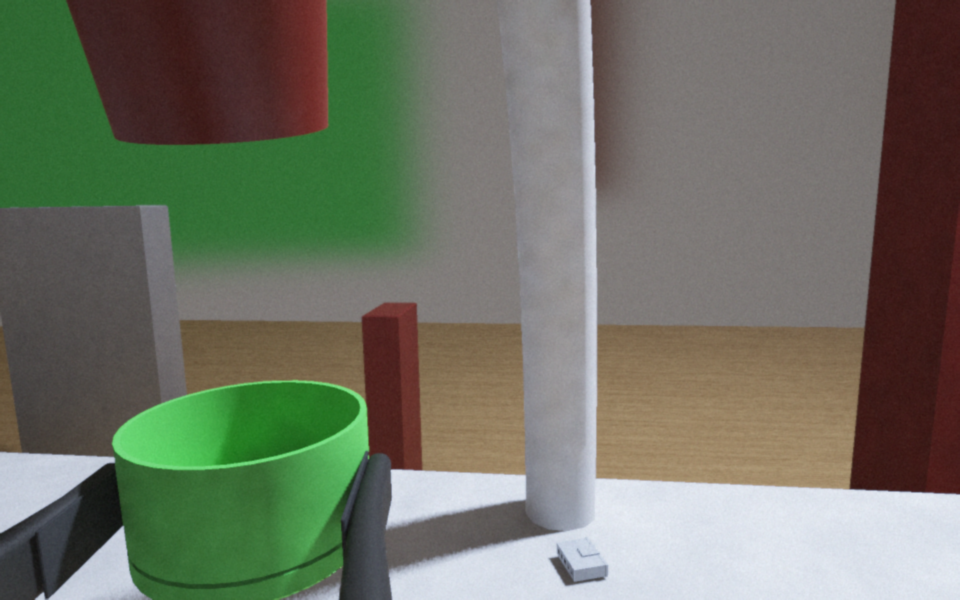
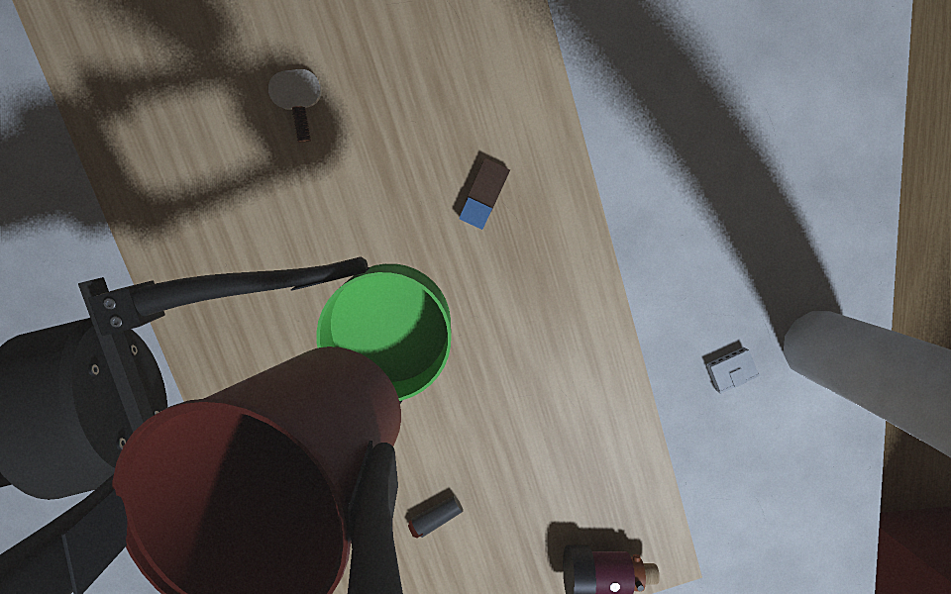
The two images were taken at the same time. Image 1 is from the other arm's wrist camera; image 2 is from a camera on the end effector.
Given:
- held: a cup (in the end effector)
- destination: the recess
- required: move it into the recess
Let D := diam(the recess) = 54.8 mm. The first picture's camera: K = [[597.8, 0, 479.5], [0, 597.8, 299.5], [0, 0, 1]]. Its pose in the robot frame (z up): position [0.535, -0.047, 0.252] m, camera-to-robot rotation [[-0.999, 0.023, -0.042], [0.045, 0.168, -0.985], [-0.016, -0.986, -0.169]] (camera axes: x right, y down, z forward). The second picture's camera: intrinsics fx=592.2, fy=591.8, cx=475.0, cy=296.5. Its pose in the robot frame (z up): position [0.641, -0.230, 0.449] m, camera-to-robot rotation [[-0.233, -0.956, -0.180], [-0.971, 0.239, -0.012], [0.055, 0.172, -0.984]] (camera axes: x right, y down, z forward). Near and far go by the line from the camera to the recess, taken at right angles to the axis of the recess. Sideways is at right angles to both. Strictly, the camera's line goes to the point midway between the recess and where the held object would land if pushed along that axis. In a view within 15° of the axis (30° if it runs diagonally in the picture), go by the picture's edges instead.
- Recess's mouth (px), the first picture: [248, 416]
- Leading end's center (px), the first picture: [227, 129]
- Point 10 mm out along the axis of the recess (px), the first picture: [244, 377]
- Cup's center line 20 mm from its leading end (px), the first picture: [209, 26]
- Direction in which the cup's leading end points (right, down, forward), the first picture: [0.01, 0.92, 0.40]
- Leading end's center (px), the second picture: [337, 409]
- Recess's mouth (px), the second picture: [384, 338]
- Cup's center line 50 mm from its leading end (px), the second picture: [253, 494]
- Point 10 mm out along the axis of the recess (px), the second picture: [381, 344]
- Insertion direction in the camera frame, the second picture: [-0.05, -0.17, 0.98]
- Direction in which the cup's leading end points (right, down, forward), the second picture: [0.18, -0.22, 0.96]
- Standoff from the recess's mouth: 0.0679 m
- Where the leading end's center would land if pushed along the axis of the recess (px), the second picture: [366, 352]
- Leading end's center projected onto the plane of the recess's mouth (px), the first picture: [253, 430]
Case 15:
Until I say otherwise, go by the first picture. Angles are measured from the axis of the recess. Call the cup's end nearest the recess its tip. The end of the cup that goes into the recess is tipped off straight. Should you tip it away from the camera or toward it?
toward
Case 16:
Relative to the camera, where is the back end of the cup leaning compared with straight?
Toward the camera
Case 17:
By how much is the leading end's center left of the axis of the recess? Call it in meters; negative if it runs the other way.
-0.0009
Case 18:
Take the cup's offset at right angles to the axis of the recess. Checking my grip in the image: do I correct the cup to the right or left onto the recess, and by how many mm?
Left, 0.9 mm
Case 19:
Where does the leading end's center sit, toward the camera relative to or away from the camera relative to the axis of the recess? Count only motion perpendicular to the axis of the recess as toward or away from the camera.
Toward
